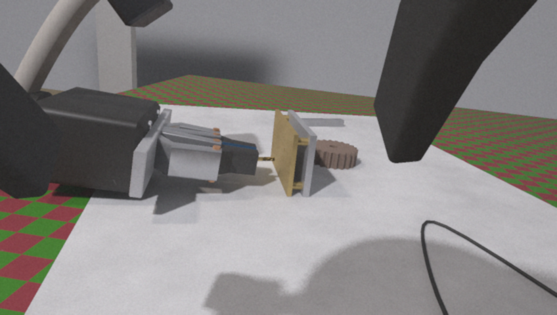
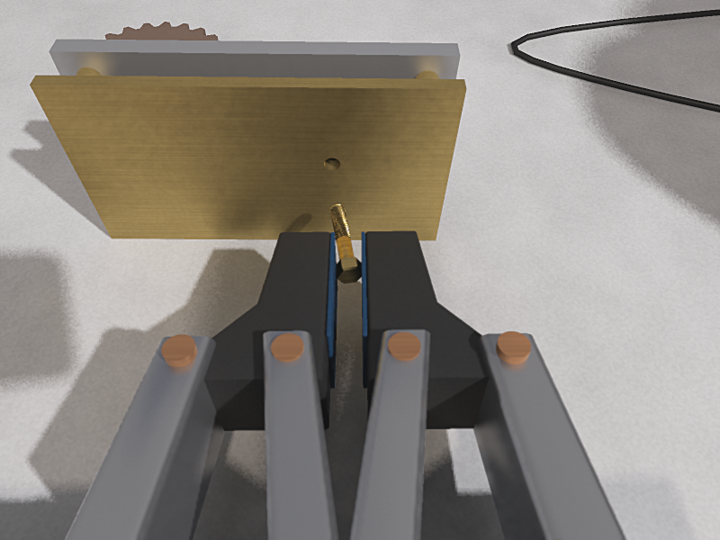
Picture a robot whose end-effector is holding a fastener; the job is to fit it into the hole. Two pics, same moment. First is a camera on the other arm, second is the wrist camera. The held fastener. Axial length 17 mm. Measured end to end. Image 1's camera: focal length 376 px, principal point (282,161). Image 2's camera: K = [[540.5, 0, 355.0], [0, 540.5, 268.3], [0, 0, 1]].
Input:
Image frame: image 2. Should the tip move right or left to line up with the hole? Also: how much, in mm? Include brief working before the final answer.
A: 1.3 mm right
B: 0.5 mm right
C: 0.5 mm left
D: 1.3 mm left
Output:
Tip at (337,209), hole at (332,164)
Gap along the axis ≈ 6.4 mm
Pushed straight in, it lands at (337,186)
Its miss has a component of 6.3 px right
Scale that way ≈ 4.9 px/mm
Offset = 6.3 / 4.9 = 1.3 mm
Final answer: D
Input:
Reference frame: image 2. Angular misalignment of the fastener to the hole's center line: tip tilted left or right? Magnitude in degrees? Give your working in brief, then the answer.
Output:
Tip at (337,209)
10 mm back along its center line: (344,246)
If it were straight, that would be at (336,247)
The difference has a component of 8.1 px right
At about 5.26 px/mm, that's 8.1 / 5.26 = 1.5 mm
Its tail end leans asin(1.5 / 10) = 9° that way, so its tip points left
Final answer: 9° left
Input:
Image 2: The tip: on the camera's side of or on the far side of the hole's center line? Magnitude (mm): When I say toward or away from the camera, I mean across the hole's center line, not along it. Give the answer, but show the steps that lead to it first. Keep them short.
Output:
Image 2: tip at (337,209), hole at (332,164)
Image 1: tip at (274,159), hole at (284,150)
Let g be the gap along the axis, d the offset away from image 2's camera, and s the offset to the right in image 2
s ≈ 1.3 mm
In image 2 it looks 8.8 mm out along the axis: 0.67 g + 0.74 d - 0.01 s = 8.8
In image 1 it looks 6.5 mm out along the axis: 0.98 g + 0.07 d - 0.18 s = 6.5
Solving: g = 6.4 mm, d = 6.1 mm
Final answer: 6.1 mm to the far side
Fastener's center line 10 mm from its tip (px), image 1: (260,159)
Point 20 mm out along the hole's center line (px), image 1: (254,148)
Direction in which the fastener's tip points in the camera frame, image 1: [0.94, -0.01, 0.34]
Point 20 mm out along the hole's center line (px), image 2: (329,240)
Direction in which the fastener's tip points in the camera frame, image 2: [-0.16, -0.78, 0.60]
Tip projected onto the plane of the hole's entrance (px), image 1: (283,159)
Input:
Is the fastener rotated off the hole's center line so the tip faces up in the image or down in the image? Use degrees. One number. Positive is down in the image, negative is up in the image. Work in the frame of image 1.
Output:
-2
